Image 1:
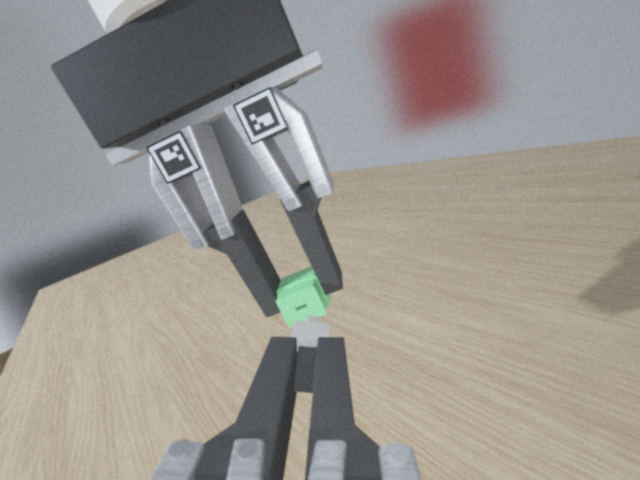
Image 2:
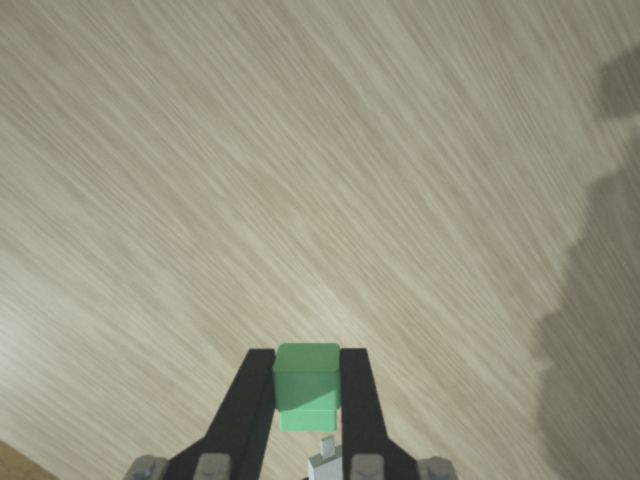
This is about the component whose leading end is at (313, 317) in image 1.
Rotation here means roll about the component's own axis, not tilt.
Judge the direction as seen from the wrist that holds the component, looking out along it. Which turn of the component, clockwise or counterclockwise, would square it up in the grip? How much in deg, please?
Counterclockwise, 5°
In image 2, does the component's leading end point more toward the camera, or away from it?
Toward
